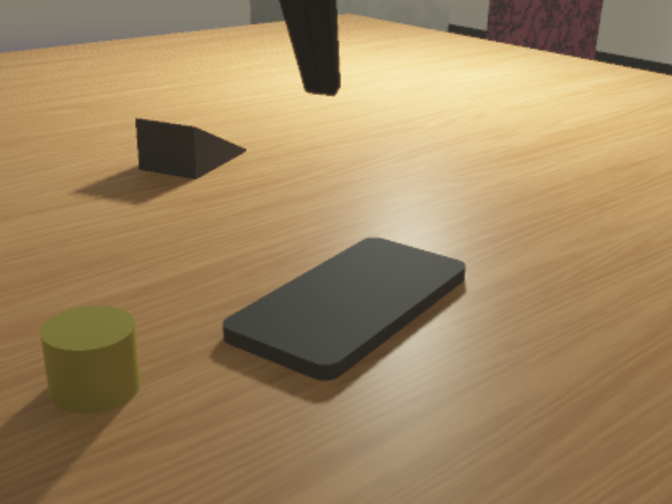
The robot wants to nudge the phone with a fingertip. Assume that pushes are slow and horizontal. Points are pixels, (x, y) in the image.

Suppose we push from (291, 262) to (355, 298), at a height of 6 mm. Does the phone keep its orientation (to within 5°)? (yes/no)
yes

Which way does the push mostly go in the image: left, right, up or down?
right
